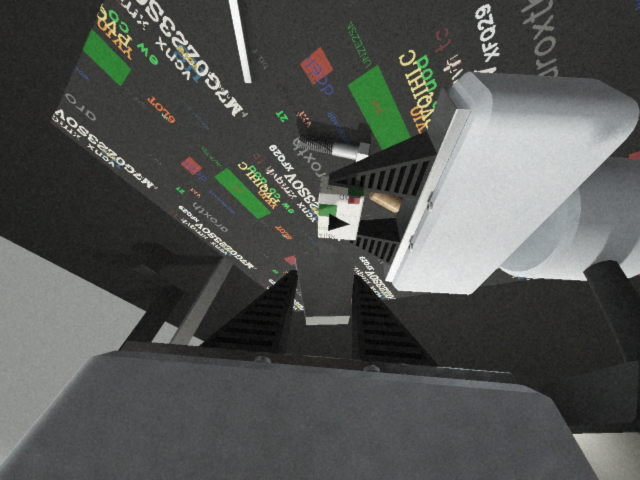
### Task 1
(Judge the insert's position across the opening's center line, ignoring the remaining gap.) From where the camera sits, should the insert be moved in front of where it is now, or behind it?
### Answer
in front
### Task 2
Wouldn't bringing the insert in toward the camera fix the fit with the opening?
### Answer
Yes
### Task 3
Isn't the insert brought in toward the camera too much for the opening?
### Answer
No
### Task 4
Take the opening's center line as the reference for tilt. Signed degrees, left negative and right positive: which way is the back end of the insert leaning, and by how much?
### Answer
+6.2°
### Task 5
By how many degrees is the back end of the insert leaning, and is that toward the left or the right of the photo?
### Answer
6.2°, toward the right.
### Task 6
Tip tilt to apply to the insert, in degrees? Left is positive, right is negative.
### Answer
-6.2°
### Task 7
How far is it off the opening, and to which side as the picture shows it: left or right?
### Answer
5.6 mm to the left
